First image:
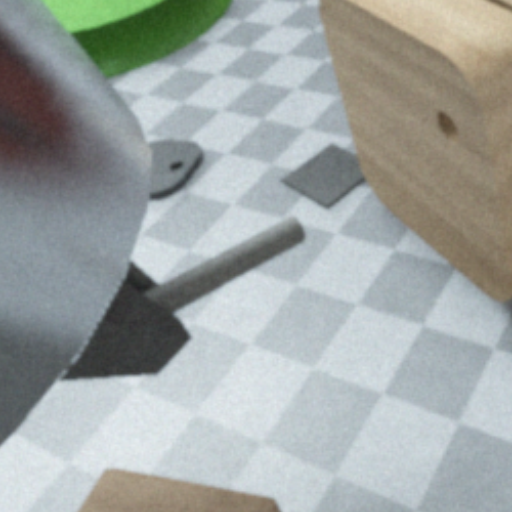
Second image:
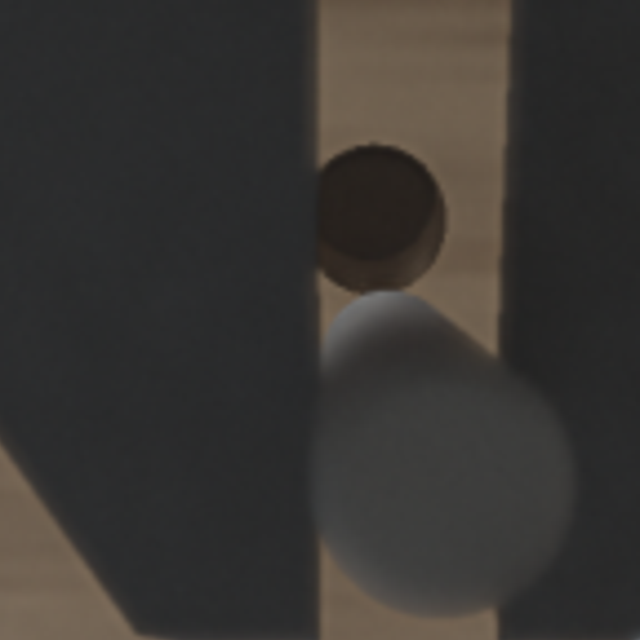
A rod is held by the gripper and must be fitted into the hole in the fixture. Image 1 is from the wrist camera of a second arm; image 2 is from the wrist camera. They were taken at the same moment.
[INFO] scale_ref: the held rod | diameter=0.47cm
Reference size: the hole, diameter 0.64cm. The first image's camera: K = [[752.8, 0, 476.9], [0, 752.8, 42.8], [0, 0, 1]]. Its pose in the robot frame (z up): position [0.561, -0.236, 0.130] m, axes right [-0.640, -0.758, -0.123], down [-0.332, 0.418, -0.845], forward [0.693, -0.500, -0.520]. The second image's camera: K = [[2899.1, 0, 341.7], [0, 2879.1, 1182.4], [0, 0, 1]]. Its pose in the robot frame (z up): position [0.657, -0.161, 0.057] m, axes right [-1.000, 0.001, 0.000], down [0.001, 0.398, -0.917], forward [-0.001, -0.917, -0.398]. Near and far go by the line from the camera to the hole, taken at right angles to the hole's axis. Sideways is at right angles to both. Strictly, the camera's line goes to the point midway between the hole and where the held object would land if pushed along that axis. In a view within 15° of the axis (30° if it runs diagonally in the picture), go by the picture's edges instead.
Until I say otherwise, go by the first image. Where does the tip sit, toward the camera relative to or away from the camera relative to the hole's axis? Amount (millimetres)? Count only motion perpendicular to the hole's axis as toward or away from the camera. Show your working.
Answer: Tip at (299, 227), hole at (447, 126)
Gap along the axis ≈ 31.8 mm
Pushed straight in, it lands at (449, 135)
Its miss has a component of 2.6 px away from the camera
Scale that way ≈ 2.27 px/mm
Offset = 2.6 / 2.27 = 1.1 mm
Answer: Away, 1.1 mm
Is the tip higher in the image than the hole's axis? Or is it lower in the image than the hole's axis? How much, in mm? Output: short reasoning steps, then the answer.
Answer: Tip at (299, 227), hole at (447, 126)
Gap along the axis ≈ 31.8 mm
Pushed straight in, it lands at (449, 135)
Its miss has a component of 8.2 px down in the image
Scale that way ≈ 5.42 px/mm
Offset = 8.2 / 5.42 = 1.5 mm
Answer: Lower, 1.5 mm
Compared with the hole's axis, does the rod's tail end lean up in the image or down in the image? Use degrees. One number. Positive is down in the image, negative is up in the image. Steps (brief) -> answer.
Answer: Tip at (299, 227)
20 mm back along its center line: (180, 291)
If it were straight, that would be at (183, 299)
The difference has a component of 8.1 px up in the image
At about 6.66 px/mm, that's 8.1 / 6.66 = 1.2 mm
Its tail end leans asin(1.2 / 20) = 3° that way, so its tip points down in the image
Answer: -3
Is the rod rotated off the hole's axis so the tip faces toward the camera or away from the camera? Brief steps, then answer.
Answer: If it were straight, the rod would be seen about 78° from end-on
It's seen about 75° from end-on
Its tail end leans 78 - 75 = 3° toward the camera, so its tip points away from the camera
Answer: Away
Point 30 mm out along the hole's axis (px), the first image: (305, 213)
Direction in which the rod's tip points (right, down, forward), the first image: [0.76, -0.35, 0.55]
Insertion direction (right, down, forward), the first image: [0.76, -0.42, 0.50]
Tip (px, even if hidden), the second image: (389, 362)
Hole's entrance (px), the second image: (373, 220)
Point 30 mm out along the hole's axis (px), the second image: (383, 299)
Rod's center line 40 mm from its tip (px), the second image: (428, 453)
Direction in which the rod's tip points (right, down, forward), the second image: [-0.01, -0.32, 0.95]
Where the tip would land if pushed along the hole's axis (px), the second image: (377, 264)
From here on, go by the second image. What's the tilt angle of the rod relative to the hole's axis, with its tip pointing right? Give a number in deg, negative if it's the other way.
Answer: 0
